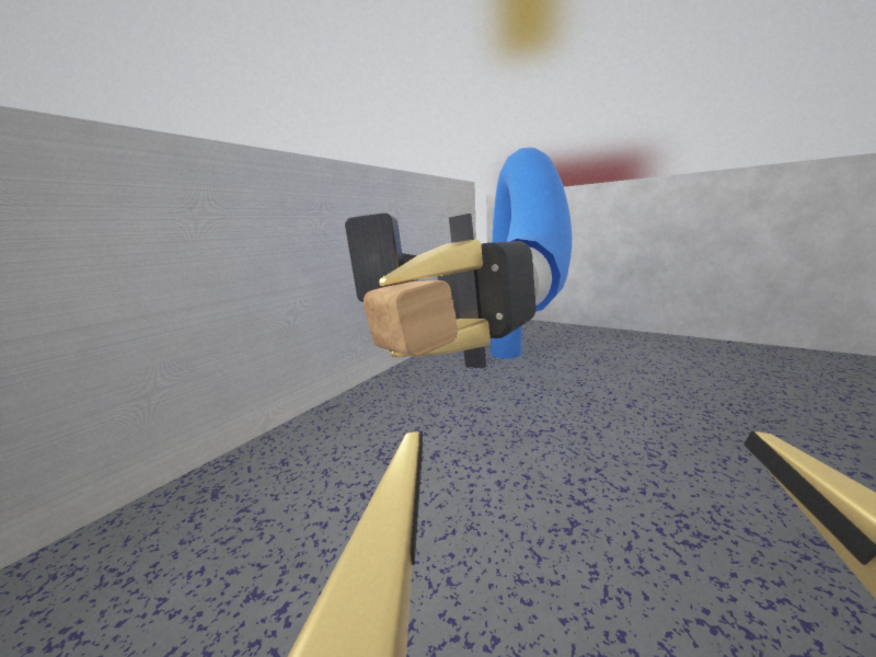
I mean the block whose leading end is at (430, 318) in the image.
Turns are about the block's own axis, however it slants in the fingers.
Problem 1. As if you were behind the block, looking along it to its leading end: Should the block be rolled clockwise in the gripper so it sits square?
no
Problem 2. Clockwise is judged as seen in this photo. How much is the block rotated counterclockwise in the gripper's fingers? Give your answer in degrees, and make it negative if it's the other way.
5
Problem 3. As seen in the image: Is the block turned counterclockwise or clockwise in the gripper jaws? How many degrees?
counterclockwise, 5°
